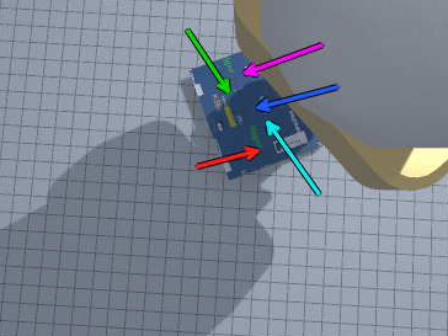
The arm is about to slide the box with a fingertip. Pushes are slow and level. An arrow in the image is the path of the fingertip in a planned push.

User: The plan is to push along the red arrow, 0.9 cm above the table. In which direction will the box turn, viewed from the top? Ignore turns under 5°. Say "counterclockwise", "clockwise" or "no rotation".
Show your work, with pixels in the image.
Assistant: The push goes from (198, 166) to (257, 150).
In the image, it goes mostly right.
The center of mass is at (256, 108).
The push's line passes below the center of mass.
Pushing right, below the center of mass, turns it counterclockwise.
Answer: counterclockwise
